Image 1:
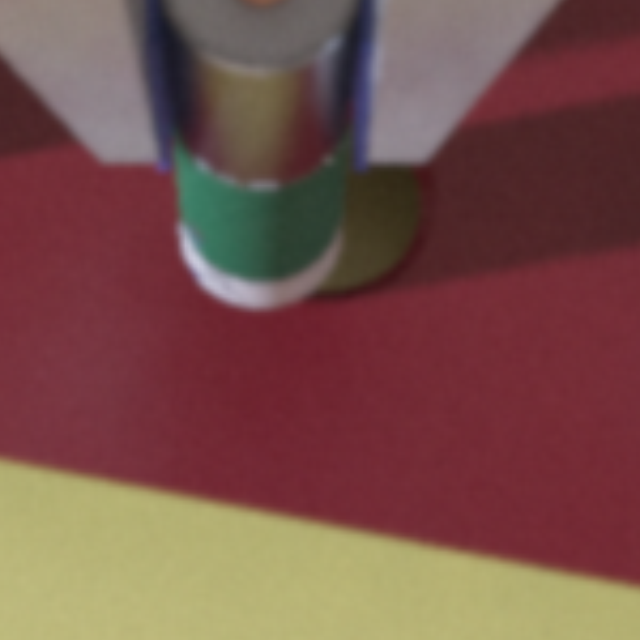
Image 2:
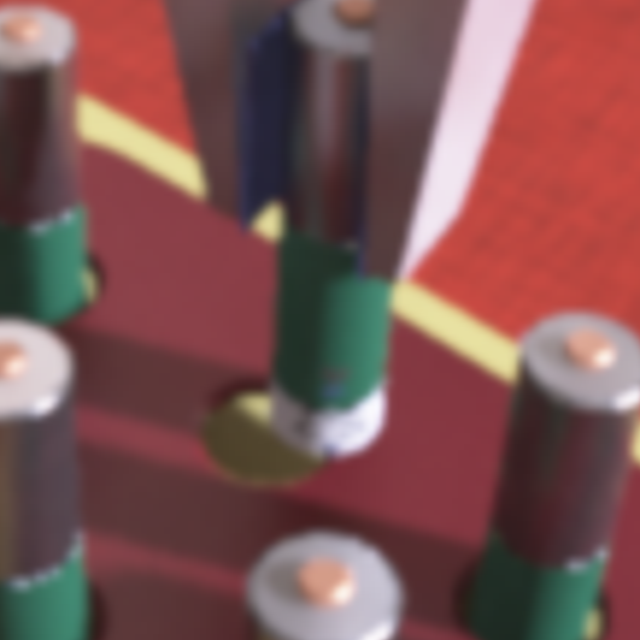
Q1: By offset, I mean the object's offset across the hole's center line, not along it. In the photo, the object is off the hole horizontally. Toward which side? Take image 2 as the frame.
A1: The right side

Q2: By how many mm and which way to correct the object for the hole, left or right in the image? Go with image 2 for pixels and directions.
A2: 5 mm left

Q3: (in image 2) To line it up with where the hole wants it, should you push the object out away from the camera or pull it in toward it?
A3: Pull in

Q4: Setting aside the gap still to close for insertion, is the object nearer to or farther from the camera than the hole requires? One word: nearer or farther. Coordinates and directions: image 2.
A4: farther

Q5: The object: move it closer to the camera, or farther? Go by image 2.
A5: Closer
